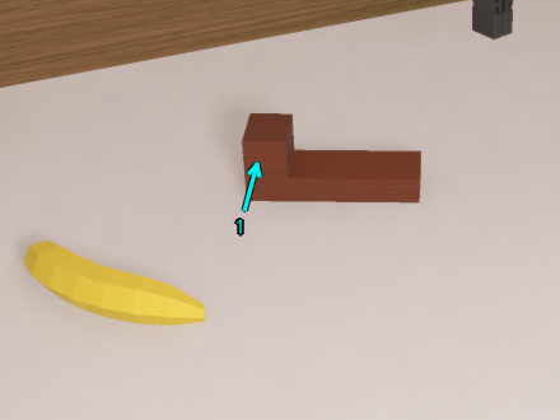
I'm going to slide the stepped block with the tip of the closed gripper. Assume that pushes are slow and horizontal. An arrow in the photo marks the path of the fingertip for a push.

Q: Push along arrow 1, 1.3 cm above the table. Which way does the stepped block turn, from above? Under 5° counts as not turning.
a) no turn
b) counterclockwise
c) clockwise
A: c

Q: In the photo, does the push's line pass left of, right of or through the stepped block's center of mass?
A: Left of it

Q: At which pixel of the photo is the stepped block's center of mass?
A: [316, 167]

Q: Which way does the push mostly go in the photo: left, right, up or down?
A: up

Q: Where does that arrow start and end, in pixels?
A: From [244, 209] to [257, 164]
